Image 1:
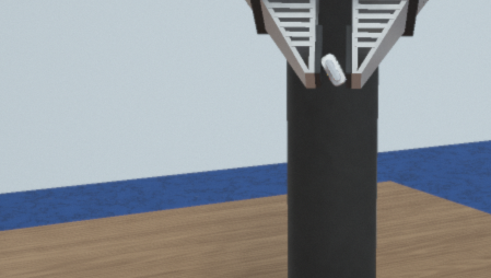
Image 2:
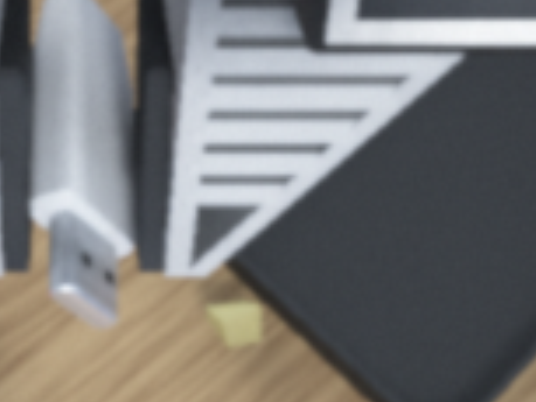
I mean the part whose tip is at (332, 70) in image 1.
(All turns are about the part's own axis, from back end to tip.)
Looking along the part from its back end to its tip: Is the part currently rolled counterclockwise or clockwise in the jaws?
Clockwise
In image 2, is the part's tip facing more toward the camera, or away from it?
Toward
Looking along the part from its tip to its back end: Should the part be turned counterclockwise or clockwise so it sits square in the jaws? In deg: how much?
30° clockwise
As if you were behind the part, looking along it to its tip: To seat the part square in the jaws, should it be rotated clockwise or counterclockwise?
Counterclockwise
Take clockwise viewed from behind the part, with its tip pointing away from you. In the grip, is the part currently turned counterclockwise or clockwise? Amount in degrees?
30° clockwise
